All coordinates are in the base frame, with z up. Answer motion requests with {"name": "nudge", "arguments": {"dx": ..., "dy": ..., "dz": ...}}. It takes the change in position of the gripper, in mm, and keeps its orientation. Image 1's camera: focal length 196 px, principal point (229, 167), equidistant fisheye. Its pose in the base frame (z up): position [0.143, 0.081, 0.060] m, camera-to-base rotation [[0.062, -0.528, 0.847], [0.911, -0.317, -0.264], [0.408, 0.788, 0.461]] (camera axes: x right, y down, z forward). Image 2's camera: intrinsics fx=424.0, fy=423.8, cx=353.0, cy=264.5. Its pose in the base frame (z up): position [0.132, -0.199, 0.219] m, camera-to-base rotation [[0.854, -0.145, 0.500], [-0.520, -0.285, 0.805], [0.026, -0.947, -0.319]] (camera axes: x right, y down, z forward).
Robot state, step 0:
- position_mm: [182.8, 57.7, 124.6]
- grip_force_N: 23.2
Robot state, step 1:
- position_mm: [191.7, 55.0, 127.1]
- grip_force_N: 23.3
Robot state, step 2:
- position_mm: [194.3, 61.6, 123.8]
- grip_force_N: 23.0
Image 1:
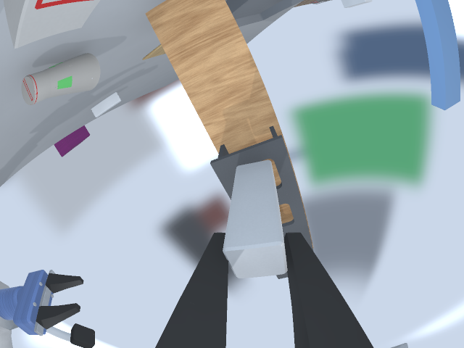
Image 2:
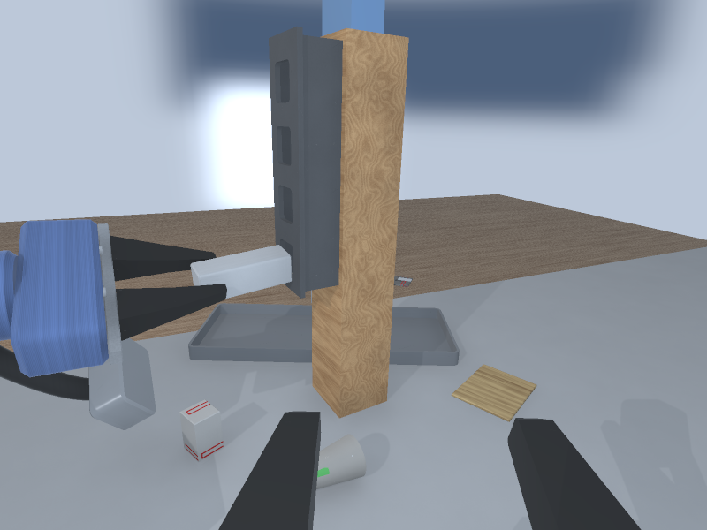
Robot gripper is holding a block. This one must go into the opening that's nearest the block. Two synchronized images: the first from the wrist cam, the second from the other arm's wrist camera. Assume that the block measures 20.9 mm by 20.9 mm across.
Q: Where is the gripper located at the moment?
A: [194.3, 61.6, 123.8]
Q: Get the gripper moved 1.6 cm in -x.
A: {"name": "nudge", "arguments": {"dx": -16.0, "dy": 0.0, "dz": 0.0}}
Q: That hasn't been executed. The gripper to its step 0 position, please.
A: {"name": "nudge", "arguments": {"dx": -11.5, "dy": -3.9, "dz": 0.8}}
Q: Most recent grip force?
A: 23.0 N
